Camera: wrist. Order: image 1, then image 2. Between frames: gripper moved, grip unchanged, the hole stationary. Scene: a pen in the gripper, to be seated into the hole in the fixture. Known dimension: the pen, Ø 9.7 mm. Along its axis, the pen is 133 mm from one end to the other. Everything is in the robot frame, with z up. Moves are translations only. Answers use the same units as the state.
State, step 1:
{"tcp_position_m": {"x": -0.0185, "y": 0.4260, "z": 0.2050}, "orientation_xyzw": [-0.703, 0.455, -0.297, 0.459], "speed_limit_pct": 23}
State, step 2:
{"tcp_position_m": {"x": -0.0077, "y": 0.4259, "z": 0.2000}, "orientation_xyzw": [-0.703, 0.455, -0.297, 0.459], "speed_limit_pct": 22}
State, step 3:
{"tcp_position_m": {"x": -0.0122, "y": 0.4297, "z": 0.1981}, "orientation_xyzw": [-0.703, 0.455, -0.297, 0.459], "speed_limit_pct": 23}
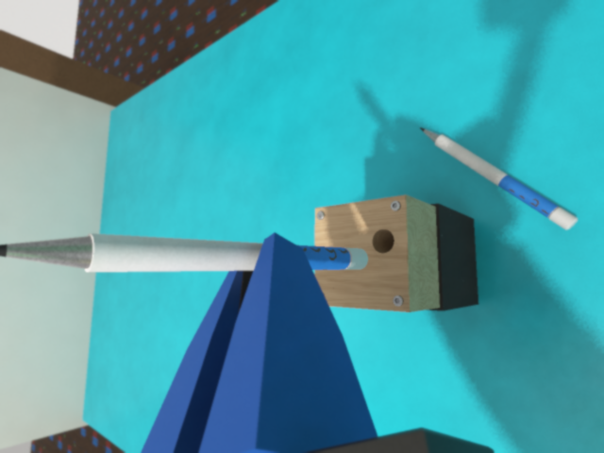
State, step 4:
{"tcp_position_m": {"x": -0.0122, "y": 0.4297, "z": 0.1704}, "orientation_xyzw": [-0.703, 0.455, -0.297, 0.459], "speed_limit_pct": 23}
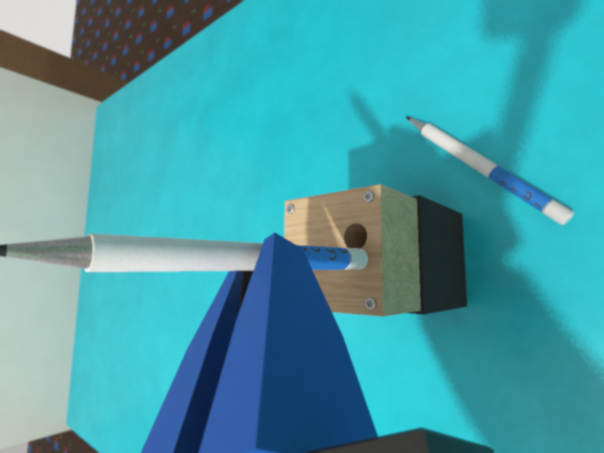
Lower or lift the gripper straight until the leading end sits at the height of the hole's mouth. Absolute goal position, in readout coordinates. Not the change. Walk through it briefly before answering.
Now at {"x": -0.0122, "y": 0.4297, "z": 0.1704}
Move by {"x": 0.0000, "y": 0.0000, "z": -0.0022}
x: -0.0122 + 0.0000 = -0.0122
y: 0.4297 + 0.0000 = 0.4297
z: 0.1704 - 0.0022 = 0.1682
Answer: {"x": -0.0122, "y": 0.4297, "z": 0.1682}

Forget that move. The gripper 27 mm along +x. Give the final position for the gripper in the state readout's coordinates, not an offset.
{"x": 0.0148, "y": 0.4297, "z": 0.1704}

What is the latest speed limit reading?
23%

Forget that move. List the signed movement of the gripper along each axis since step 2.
{"x": -0.0045, "y": 0.0038, "z": -0.0296}
